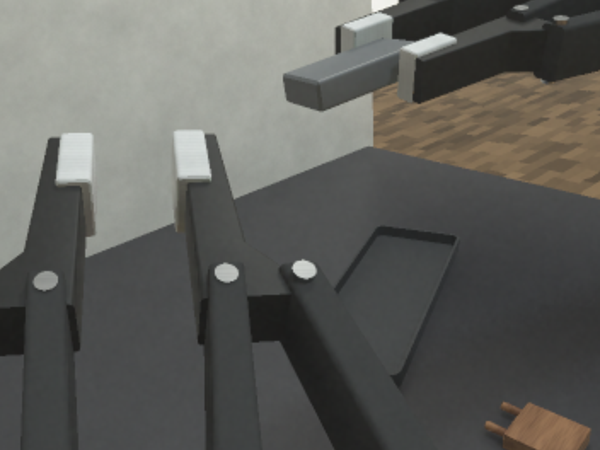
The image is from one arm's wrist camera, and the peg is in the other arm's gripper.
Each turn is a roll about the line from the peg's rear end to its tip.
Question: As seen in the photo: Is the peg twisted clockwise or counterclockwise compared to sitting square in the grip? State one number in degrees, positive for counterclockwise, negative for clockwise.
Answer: 11
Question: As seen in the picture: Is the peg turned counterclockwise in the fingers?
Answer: yes
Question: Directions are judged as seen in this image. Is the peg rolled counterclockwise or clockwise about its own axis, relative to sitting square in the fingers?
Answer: counterclockwise
